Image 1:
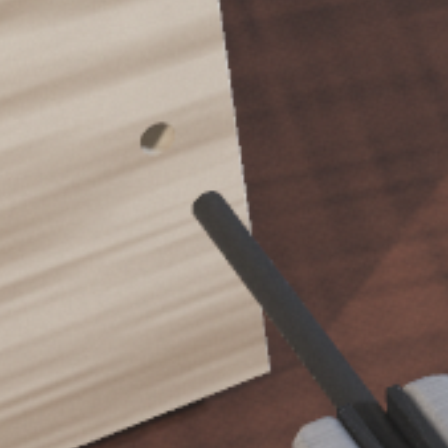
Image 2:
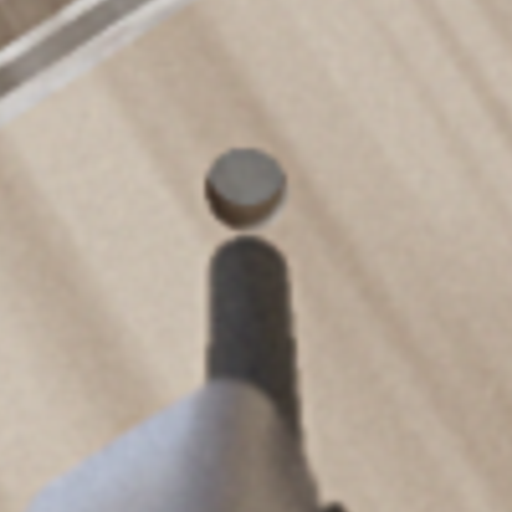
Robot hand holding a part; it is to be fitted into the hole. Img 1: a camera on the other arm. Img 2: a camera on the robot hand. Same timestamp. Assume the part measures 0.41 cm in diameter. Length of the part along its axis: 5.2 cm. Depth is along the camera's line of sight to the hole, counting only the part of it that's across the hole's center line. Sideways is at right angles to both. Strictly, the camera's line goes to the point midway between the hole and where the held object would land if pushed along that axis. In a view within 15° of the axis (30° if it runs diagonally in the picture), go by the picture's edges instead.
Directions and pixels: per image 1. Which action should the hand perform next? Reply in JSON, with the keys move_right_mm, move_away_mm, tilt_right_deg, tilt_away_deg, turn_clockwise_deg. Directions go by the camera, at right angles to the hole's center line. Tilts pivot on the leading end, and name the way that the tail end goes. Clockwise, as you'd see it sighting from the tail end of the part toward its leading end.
{"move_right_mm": -0.1, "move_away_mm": 0.0, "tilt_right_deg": 0, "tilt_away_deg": 0, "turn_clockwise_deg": 0}
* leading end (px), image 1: (207, 205)
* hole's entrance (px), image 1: (157, 138)
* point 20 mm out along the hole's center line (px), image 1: (224, 229)
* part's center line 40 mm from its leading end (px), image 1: (359, 409)
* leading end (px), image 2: (248, 277)
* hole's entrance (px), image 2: (246, 189)
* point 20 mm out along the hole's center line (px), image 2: (250, 311)
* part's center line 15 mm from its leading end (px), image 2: (252, 386)
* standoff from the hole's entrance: 15 mm
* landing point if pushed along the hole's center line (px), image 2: (245, 189)
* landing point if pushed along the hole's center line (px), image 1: (157, 138)
